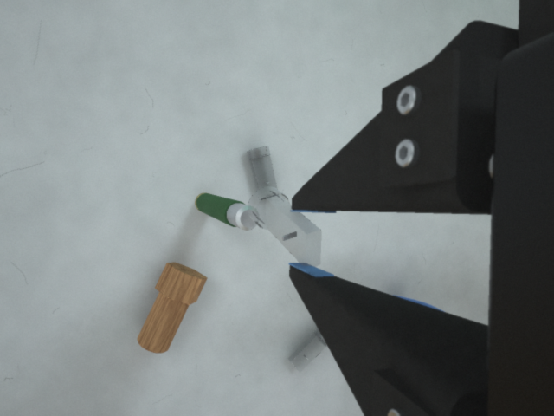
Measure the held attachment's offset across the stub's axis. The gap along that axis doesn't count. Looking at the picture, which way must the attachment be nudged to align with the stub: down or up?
Down
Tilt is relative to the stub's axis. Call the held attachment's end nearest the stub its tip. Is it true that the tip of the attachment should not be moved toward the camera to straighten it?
Yes
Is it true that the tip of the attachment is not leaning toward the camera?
No
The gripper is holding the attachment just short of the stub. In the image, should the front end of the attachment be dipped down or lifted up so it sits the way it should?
down
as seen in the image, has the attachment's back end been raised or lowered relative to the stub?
it's been lowered.
